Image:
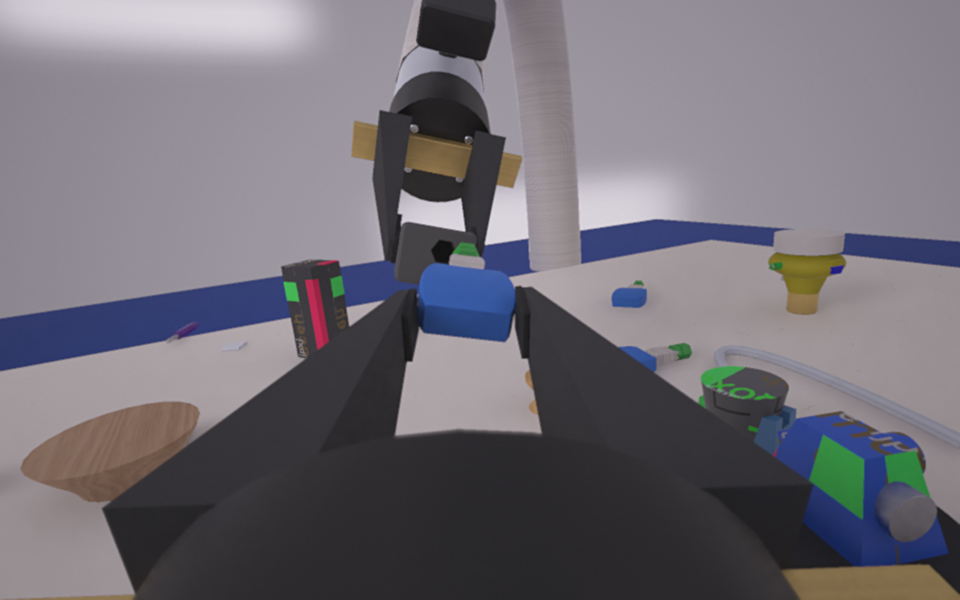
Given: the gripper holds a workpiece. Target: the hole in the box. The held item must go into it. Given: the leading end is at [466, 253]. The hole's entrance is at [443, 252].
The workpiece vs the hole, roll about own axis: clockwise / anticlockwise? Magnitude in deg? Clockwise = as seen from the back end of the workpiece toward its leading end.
anticlockwise, 3 degrees
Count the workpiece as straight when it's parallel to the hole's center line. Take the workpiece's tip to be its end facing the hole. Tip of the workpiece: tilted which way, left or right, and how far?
8° to the right
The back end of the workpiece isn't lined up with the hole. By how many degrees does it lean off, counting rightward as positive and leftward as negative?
-8°
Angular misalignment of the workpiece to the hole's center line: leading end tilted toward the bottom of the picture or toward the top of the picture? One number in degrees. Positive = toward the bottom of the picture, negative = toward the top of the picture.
-13
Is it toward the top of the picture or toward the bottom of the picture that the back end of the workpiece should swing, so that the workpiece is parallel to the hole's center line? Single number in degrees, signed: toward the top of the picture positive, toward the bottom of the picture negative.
+13
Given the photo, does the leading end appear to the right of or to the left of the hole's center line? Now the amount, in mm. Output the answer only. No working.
right, 8.8 mm
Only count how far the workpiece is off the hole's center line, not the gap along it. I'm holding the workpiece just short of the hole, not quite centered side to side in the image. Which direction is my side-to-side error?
Rightward.
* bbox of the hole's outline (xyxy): [431, 239, 456, 264]
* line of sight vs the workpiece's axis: 16 degrees
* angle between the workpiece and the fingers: 0 degrees
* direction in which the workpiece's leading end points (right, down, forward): [-0.03, -0.37, 0.93]
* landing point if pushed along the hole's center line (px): [463, 252]
